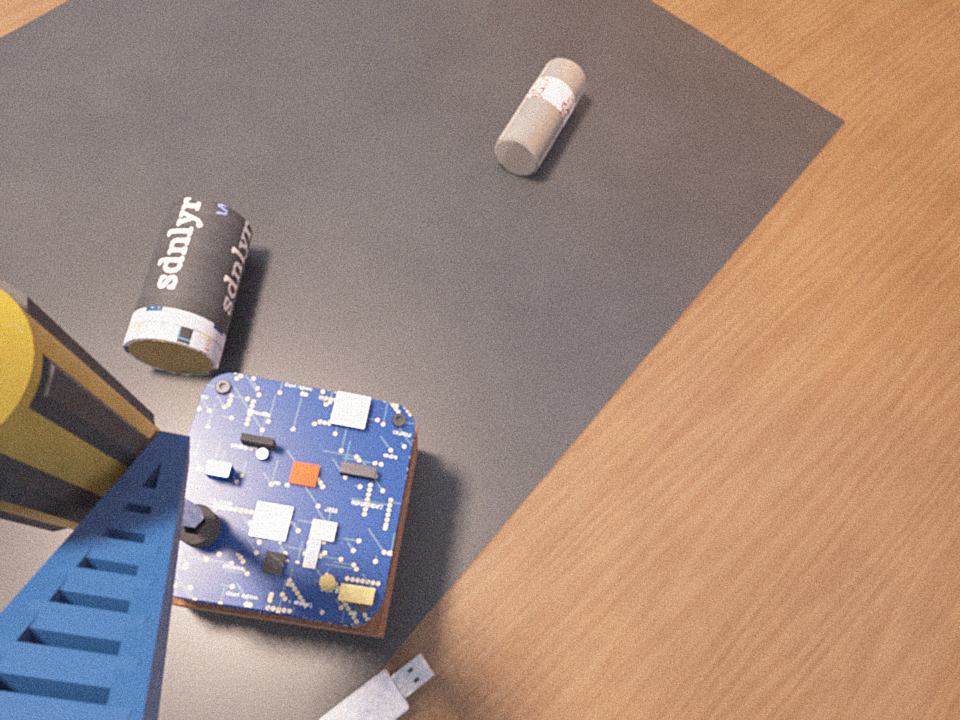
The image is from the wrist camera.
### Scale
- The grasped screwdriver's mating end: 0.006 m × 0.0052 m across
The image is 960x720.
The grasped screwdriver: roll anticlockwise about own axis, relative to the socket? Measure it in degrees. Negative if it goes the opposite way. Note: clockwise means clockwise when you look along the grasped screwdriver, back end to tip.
0.0

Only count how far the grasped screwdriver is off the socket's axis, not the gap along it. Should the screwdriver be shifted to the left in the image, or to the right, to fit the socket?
It should be shifted to the left.

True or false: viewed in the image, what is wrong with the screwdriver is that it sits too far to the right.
True

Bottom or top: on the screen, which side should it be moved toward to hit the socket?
bottom

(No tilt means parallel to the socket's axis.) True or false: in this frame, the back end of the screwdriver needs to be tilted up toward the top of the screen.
True

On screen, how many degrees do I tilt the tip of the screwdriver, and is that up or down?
3.0°, down

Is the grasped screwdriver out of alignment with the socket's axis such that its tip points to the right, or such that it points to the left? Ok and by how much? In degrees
right, 0.5 degrees

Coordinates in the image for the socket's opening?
(194, 523)

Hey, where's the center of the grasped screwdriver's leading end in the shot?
(192, 516)

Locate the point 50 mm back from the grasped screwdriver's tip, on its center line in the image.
(130, 482)

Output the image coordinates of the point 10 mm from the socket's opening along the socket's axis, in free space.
(186, 516)

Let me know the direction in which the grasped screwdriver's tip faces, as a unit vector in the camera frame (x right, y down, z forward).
[-0.16, 0.34, 0.93]

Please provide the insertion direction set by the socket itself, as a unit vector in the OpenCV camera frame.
[-0.17, 0.39, 0.91]

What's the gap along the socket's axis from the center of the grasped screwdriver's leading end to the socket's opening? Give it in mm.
6.6 mm

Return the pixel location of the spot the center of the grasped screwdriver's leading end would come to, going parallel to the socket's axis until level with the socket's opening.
(197, 520)

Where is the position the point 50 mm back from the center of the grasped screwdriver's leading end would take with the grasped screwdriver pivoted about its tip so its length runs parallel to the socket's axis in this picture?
(135, 469)
